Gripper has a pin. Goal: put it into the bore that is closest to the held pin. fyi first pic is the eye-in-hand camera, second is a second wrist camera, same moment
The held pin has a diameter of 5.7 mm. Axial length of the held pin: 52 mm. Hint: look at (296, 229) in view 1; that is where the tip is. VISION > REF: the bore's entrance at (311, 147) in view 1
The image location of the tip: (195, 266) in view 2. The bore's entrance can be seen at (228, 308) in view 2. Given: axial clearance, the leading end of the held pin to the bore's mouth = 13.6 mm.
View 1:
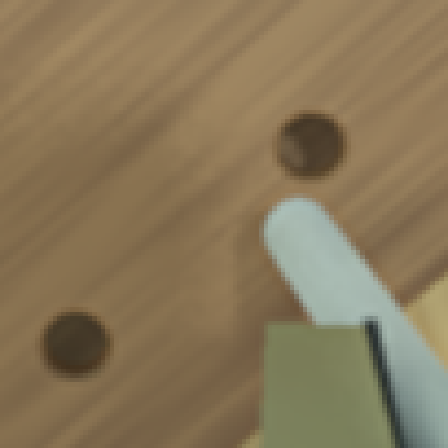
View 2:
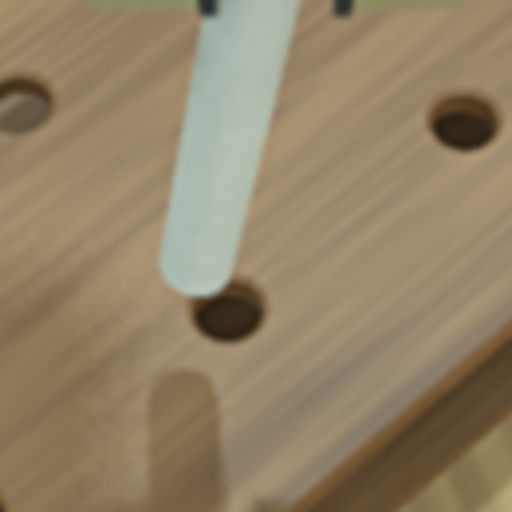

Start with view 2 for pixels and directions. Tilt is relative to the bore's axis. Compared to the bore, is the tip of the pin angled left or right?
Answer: Left.
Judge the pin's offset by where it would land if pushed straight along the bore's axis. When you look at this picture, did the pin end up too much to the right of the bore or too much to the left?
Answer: left
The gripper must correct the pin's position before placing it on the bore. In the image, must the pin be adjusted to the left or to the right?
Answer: To the right
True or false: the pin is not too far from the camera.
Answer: True
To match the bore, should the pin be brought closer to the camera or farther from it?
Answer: Farther
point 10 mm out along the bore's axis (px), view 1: (320, 177)
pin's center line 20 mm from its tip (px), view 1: (352, 309)
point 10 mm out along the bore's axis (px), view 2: (225, 249)
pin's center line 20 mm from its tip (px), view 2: (226, 123)
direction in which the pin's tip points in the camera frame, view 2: [-0.14, 0.41, 0.90]
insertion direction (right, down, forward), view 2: [0.00, 0.41, 0.91]
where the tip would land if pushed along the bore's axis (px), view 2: (201, 345)
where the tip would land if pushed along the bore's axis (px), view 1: (286, 184)
